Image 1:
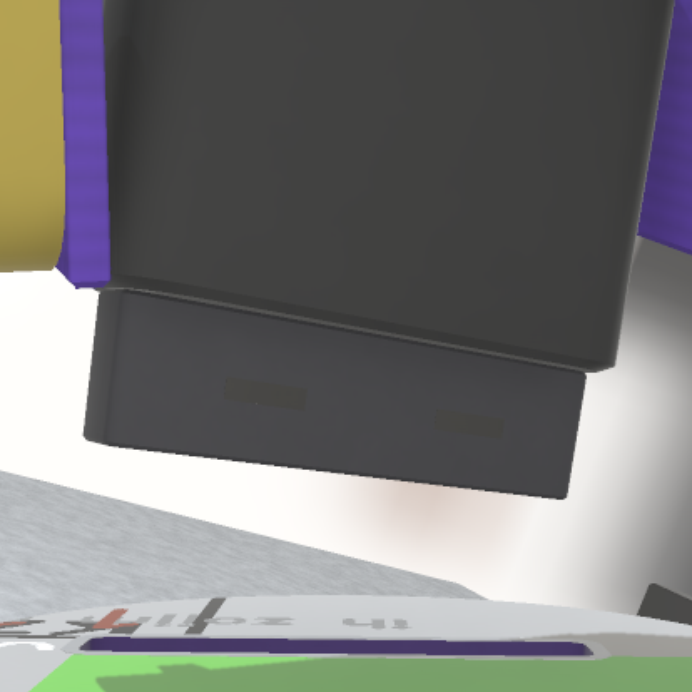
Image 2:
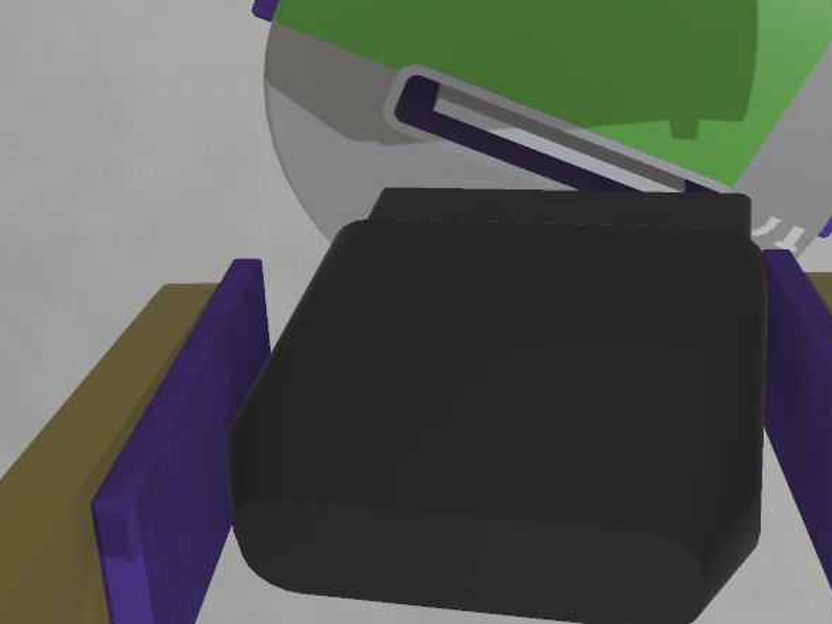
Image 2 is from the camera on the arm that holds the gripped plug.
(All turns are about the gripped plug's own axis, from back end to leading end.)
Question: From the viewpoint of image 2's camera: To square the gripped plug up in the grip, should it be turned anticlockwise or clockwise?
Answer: Clockwise
